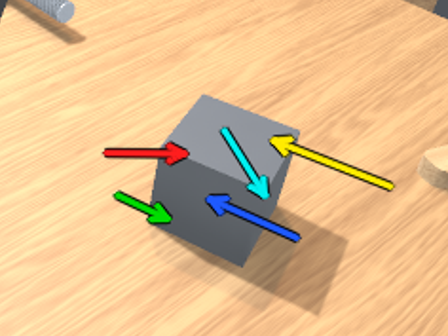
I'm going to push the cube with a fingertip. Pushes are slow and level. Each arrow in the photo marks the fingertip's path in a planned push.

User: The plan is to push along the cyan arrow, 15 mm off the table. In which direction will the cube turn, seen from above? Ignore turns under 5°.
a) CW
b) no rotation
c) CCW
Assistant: a
